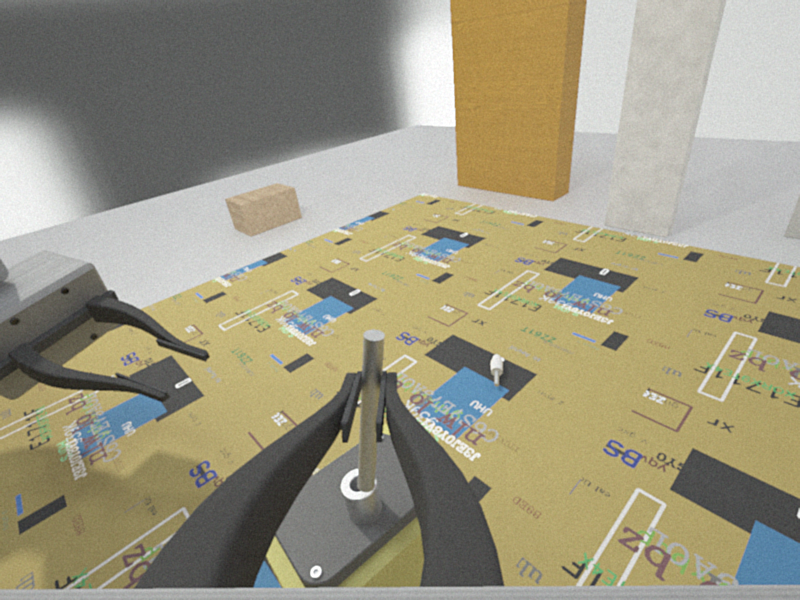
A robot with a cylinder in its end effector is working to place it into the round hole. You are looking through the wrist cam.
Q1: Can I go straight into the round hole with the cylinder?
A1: No. Tilt the cylinder's tail end 11° left, pivoting on its tip. Move the cylinder 2.8 mm left and 5.8 mm away from the camera. Then slide it straight in.

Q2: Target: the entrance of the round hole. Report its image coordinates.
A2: [358, 483]

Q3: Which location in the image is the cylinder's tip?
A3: [366, 485]

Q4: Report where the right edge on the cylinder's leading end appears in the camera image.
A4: [374, 483]

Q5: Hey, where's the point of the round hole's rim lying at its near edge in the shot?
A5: [360, 490]

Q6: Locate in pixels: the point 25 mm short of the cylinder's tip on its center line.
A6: [368, 437]

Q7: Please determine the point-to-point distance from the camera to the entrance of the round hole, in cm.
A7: 19.0 cm

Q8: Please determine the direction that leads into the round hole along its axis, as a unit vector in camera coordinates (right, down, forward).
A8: [0.11, 0.85, 0.51]

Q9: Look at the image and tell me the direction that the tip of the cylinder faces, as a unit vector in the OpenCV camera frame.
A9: [-0.07, 0.89, 0.44]

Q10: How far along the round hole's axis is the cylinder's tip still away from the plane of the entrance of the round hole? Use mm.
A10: 5.1 mm

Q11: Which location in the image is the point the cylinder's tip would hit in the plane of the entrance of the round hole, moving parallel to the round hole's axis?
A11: [368, 493]

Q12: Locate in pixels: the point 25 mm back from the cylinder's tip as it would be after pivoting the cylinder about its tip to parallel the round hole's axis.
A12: [355, 442]
